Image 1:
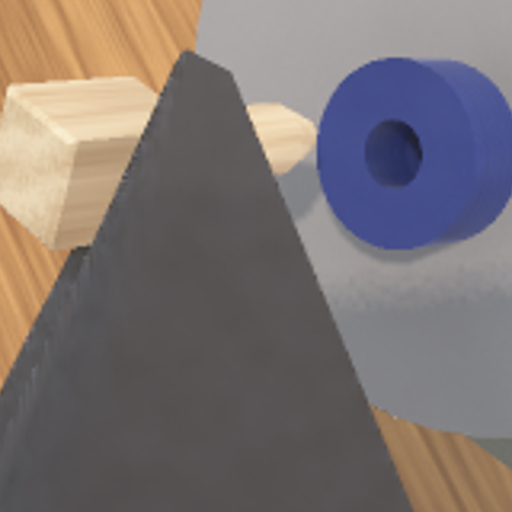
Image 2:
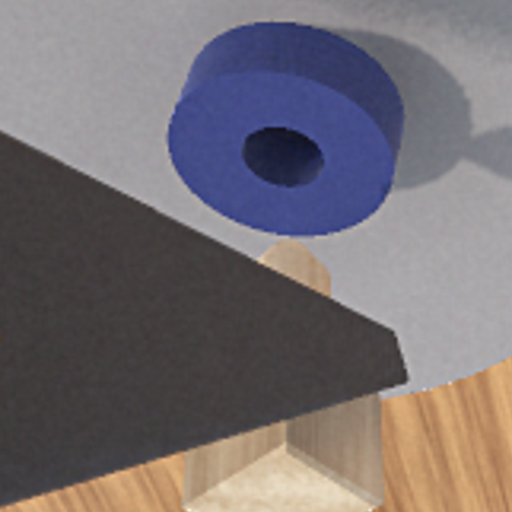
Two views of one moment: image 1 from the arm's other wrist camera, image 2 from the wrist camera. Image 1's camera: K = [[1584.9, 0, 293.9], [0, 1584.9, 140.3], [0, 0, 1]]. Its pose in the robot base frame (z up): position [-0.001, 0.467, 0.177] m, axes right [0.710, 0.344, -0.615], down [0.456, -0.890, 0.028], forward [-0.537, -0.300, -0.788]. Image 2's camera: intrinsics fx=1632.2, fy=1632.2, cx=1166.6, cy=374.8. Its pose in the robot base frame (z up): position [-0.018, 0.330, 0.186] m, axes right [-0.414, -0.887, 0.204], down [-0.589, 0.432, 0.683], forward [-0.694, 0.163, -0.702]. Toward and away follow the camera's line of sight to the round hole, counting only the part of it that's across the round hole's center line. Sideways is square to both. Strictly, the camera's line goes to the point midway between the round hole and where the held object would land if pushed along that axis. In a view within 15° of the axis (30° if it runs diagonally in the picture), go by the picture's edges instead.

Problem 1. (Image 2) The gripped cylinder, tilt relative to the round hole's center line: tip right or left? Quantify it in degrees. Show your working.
Tip at (289, 252)
30 mm back along its center line: (286, 487)
If it were straight, that would be at (224, 489)
The difference has a component of 59.1 px right
At about 14.08 px/mm, that's 59.1 / 14.08 = 4.2 mm
Its tail end leans asin(4.2 / 30) = 8° that way, so its tip points left
=> Left, 8°
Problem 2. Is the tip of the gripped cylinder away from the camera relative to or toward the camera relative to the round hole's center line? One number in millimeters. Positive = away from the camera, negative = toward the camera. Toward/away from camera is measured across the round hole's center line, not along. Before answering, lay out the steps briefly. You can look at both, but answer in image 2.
Image 2: tip at (289, 252), round hole at (283, 157)
Image 1: tip at (305, 135), round hole at (392, 154)
Let g be the gap along the axis, d the offset away from image 2's camera, and s the offset to the right in image 2
s ≈ 2.7 mm
In image 2 it looks 8.3 mm out along the axis: 0.61 g + 0.79 d - 0.01 s = 8.3
In image 1 it looks -2.3 mm across the axis (down is positive): -1.0 d + 0.07 s = -2.3
Solving: g = 10.4 mm, d = 2.5 mm
=> 2.5
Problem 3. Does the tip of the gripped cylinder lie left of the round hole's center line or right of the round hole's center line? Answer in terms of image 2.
Right
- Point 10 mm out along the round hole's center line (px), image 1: (333, 157)
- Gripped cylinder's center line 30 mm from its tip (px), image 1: (49, 165)
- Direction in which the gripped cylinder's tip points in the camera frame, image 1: [0.71, -0.09, 0.70]
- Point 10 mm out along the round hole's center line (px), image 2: (263, 221)
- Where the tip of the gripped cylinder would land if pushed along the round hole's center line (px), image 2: (307, 185)
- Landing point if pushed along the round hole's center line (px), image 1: (368, 132)
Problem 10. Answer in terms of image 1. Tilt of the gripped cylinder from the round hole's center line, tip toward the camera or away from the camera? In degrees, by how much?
Toward, 8°
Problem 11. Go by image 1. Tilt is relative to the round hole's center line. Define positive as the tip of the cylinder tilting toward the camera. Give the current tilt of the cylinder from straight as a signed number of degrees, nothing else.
8
